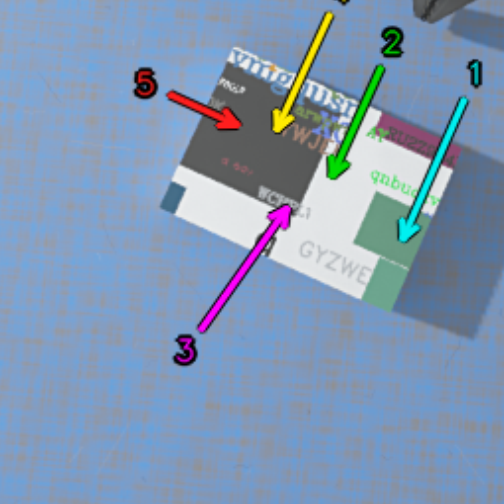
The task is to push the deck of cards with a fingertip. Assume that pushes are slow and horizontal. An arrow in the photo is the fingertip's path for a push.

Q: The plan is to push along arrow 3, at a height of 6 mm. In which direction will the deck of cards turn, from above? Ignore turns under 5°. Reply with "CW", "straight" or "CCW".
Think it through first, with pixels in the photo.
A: The push goes from [201, 329] to [286, 208].
In the photo, it goes mostly up.
The center of mass is at [310, 179].
The push's line passes through the center of mass.
Pushing up, through the center of mass, slides it with almost no turn.
Answer: straight
